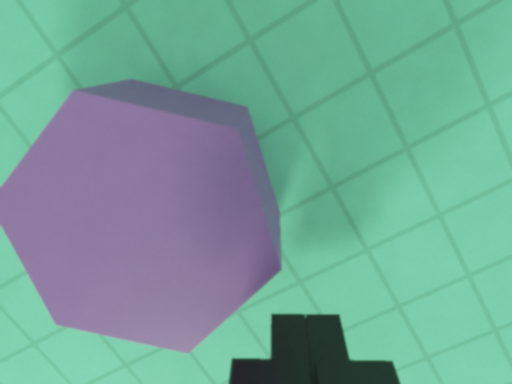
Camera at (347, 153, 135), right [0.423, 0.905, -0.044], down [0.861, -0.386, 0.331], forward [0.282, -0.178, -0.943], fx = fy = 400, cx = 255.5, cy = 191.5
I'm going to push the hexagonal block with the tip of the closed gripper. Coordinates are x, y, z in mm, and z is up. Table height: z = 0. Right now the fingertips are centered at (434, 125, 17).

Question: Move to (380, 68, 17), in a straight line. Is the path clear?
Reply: No

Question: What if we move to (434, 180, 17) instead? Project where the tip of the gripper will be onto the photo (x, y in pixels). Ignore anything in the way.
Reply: (458, 268)

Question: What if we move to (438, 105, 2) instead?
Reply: (258, 323)
